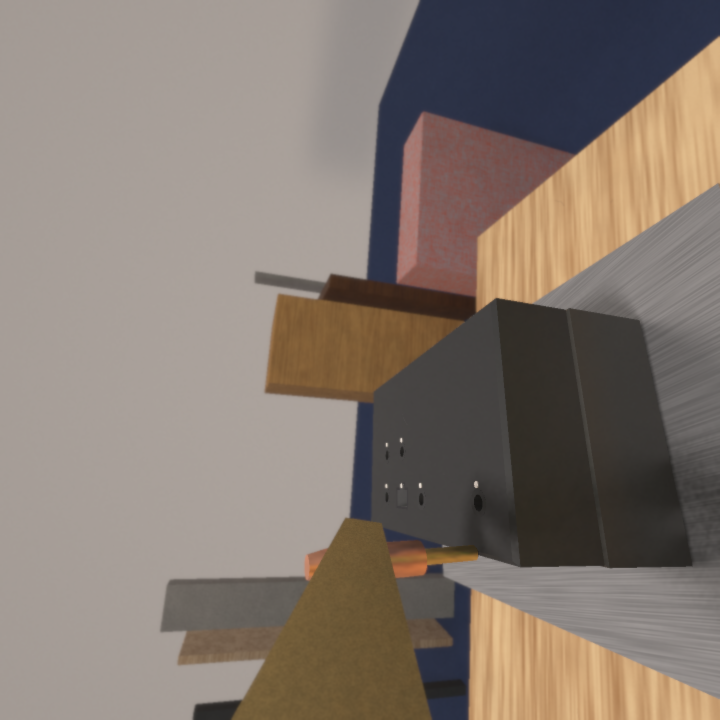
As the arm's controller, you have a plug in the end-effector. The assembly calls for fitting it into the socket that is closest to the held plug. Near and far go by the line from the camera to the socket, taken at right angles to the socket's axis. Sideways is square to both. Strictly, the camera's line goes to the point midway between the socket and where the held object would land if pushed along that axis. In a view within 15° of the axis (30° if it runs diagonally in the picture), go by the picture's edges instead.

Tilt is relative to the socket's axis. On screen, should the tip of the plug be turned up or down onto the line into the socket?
down

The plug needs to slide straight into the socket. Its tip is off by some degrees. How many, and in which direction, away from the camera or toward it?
4 degrees, away from the camera.

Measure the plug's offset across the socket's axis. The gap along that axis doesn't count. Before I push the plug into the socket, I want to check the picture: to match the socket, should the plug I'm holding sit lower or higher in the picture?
higher

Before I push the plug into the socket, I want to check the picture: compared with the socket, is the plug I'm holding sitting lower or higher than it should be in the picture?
lower

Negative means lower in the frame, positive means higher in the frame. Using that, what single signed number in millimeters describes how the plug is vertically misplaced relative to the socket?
-13.3 mm
